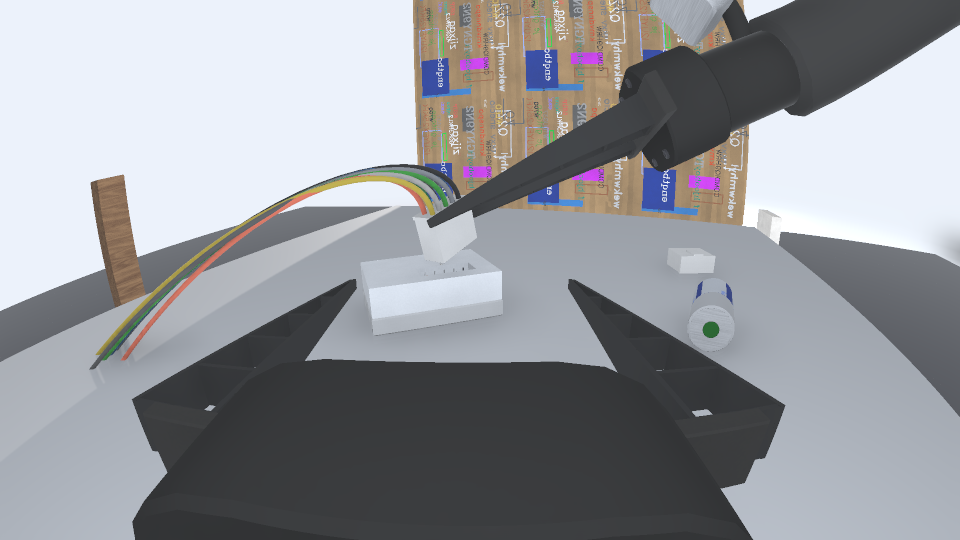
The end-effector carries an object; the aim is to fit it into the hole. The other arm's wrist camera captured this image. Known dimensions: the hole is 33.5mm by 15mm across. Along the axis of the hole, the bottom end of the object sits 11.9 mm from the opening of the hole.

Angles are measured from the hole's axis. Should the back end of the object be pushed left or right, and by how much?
Right, 9.4°
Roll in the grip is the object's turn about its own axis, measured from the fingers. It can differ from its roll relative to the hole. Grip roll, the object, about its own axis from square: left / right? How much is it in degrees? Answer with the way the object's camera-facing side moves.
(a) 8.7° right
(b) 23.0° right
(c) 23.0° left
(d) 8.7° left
c
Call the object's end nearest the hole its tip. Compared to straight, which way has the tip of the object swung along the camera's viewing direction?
Away from the camera
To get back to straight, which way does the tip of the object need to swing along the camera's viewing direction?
Toward the camera
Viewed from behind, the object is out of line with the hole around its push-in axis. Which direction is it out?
Counterclockwise
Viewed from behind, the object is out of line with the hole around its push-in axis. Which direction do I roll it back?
Clockwise
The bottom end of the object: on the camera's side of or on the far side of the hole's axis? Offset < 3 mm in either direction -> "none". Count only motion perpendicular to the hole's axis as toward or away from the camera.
none
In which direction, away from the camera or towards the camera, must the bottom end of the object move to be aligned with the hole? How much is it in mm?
towards, 1 mm
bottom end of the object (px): (451, 248)
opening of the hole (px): (445, 268)
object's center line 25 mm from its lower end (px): (443, 210)
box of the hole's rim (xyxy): [415, 262, 476, 276]
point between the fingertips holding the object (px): (441, 223)
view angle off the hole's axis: 72.9°
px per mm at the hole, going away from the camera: 0.5
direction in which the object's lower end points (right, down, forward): [0.18, 0.85, 0.49]
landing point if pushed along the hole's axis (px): (452, 267)
